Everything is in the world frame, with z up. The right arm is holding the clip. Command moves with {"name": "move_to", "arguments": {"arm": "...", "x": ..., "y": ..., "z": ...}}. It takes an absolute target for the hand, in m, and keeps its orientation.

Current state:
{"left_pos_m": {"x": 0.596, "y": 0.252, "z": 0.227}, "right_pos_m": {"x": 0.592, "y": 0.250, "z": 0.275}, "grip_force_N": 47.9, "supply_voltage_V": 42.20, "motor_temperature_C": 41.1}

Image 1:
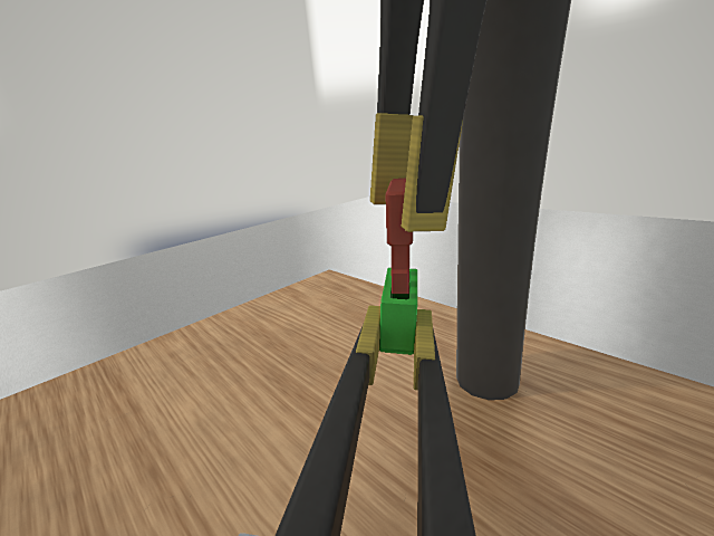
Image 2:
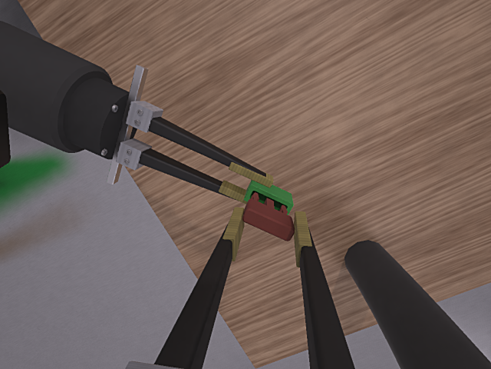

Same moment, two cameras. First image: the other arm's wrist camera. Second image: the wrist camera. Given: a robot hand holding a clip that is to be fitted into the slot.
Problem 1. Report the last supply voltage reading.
42.20 V
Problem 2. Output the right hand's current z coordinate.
0.275
